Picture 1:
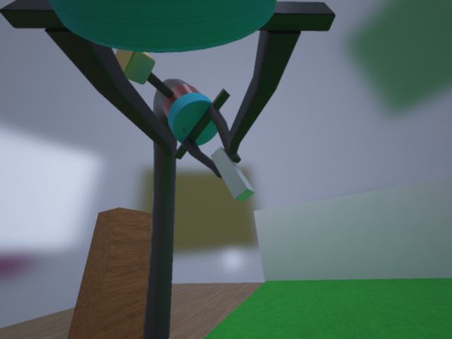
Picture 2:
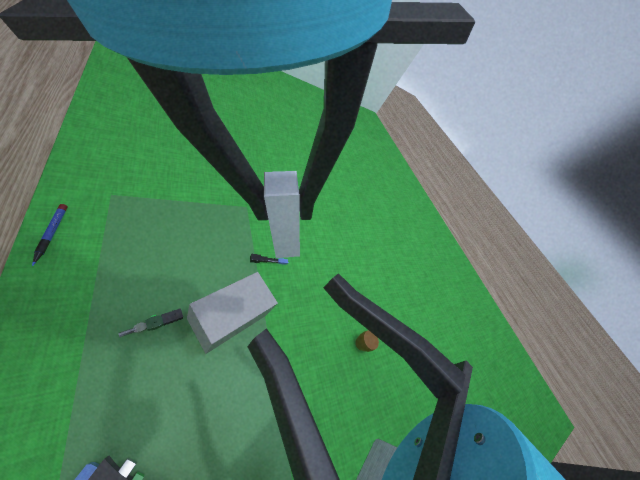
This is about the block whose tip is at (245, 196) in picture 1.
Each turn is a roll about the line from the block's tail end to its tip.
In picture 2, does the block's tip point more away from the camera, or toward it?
Away
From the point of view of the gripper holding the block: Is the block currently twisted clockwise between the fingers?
No
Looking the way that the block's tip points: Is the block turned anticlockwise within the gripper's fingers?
Yes
